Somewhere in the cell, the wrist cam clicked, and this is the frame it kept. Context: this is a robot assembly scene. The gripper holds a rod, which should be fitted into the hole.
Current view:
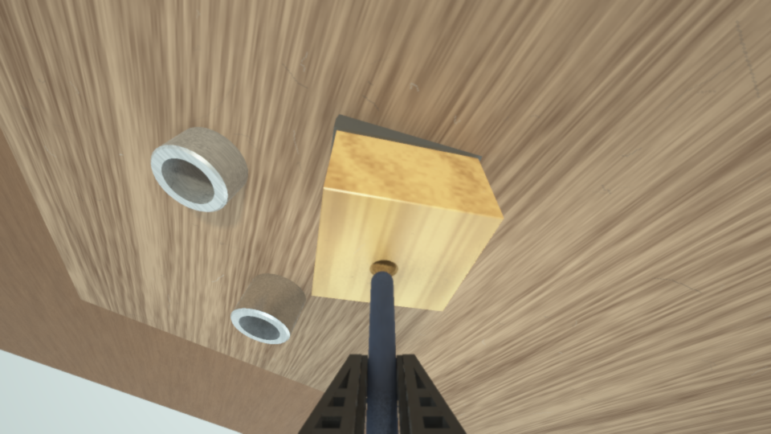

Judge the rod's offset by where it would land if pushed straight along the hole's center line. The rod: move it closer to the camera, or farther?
Closer

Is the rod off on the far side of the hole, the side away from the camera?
Yes

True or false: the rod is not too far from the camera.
False
